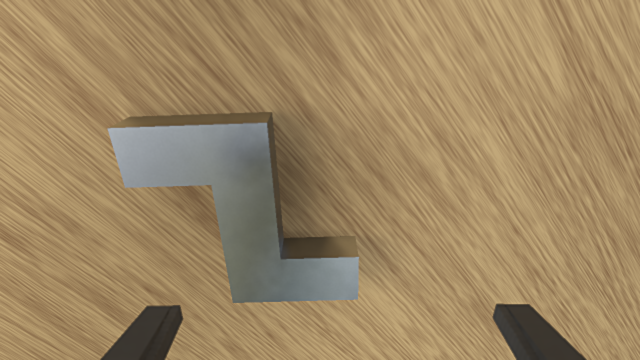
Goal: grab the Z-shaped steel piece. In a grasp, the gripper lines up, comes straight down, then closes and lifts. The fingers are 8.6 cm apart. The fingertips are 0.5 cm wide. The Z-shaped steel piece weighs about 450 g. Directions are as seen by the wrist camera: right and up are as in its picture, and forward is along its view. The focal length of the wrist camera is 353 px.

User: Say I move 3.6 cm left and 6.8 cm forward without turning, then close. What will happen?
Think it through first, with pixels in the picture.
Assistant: Open fingertips: (161, 258) and (345, 257)
Their height above the table: 0.5 cm
Way in: a finger hits the Z-shaped steel piece at (348, 269).
Answer: A finger hits the Z-shaped steel piece on the way in.

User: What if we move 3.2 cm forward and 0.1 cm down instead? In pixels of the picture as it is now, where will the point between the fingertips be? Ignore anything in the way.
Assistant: (333, 282)

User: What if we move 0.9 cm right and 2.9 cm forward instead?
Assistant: (359, 280)

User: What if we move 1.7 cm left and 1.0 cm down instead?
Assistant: (277, 345)

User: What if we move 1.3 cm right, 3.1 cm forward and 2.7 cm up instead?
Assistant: (370, 206)

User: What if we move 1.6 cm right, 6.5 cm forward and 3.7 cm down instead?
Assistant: (365, 338)
